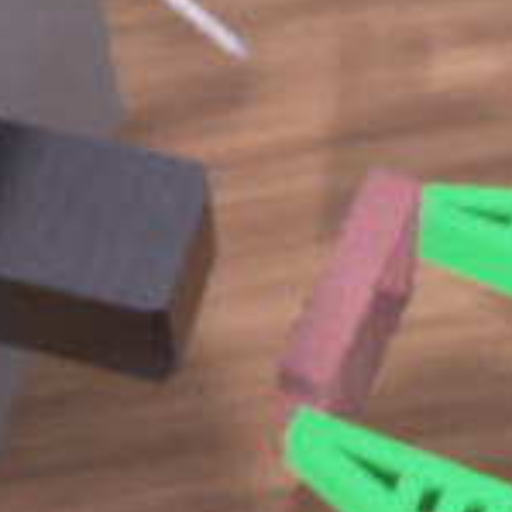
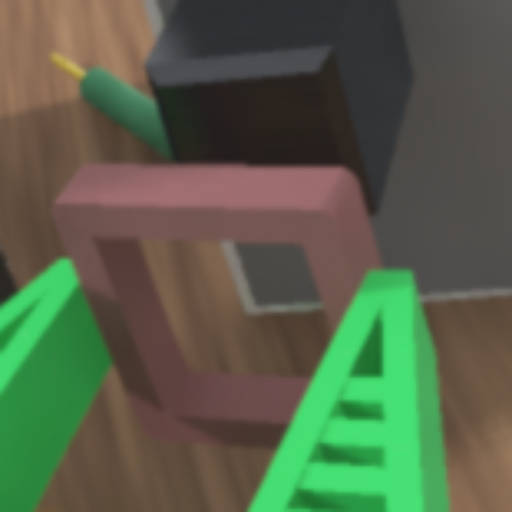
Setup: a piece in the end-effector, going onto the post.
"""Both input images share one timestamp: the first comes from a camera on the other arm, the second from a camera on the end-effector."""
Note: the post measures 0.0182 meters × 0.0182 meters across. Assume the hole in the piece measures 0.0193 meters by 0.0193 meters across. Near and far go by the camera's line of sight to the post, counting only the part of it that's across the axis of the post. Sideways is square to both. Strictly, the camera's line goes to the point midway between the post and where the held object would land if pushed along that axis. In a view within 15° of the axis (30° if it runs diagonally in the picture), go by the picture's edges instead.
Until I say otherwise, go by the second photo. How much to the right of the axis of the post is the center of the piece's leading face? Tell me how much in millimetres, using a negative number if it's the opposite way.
3.7
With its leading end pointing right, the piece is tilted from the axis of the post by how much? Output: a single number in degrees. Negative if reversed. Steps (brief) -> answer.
Leading end at [252, 291]
10 mm back along its center line: [209, 370]
If it were straight, that would be at [227, 371]
The difference has a component of 17.2 px left
At about 12.53 px/mm, that's 17.2 / 12.53 = 1.4 mm
Its back end leans asin(1.4 / 10) = 8° that way, so its leading end points right
Answer: 8
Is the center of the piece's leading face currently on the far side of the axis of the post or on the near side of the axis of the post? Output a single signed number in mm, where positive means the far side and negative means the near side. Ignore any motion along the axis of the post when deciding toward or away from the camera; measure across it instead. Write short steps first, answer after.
The second photo: leading end at [252, 291], post at [257, 151]
The first photo: leading end at [326, 315], post at [193, 278]
Let g be the gap along the axis, d the offset away from the second photo's camera, and s the offset to the right in the second photo
s ≈ 3.7 mm
In the second photo it looks 11.1 mm out along the axis: 0.61 g + 0.79 d - 0.02 s = 11.1
In the first photo it looks 15.0 mm out along the axis: 0.98 g + 0.11 d + 0.17 s = 15.0
Solving: g = 14.3 mm, d = 3.1 mm
Answer: 3.1
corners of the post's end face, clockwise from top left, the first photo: [209, 183], [218, 253], [179, 370], [166, 307]
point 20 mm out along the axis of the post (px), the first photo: [374, 321]
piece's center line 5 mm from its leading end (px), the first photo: [368, 331]
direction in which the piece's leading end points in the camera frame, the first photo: [-0.92, -0.36, 0.18]
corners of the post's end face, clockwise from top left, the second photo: [157, 86], [317, 71], [356, 213], [203, 225]
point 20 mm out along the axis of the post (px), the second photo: [204, 293]
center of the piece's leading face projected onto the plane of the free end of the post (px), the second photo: [286, 190]
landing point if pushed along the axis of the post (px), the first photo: [201, 285]
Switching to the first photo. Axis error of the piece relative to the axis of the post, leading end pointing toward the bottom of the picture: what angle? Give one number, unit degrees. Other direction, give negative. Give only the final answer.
-8
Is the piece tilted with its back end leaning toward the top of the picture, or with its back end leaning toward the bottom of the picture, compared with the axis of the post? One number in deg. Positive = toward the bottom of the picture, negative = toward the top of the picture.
8
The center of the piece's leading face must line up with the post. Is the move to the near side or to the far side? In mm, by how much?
4.7 mm to the near side
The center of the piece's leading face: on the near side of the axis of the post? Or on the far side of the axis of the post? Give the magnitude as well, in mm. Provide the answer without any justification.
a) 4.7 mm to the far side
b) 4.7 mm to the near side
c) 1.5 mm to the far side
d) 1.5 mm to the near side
a
